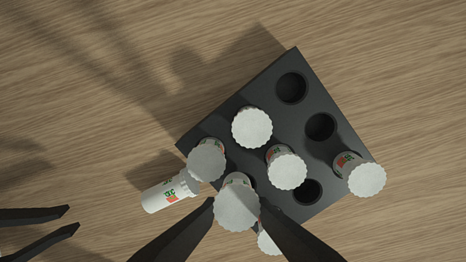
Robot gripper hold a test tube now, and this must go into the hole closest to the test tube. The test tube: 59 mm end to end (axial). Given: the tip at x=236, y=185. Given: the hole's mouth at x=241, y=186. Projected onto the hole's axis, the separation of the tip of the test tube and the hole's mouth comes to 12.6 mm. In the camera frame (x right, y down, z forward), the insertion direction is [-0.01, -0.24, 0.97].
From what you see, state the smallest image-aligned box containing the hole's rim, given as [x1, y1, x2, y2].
[227, 173, 255, 198]
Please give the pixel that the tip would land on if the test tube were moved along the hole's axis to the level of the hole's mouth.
x=236, y=179
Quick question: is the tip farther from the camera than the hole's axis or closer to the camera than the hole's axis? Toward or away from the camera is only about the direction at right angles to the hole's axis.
closer
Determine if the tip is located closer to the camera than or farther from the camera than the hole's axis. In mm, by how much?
closer, 8.2 mm
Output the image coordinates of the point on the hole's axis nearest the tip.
x=241, y=192
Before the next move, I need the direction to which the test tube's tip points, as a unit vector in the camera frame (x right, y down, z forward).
[0.00, 0.00, 1.00]
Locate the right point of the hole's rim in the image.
x=255, y=185
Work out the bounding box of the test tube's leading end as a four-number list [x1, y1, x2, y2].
[224, 172, 249, 197]
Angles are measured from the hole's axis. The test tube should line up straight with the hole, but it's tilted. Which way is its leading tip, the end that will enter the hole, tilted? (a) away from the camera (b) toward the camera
a
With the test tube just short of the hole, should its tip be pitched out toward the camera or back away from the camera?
Out toward the camera
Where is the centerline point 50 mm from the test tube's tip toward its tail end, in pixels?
x=236, y=203
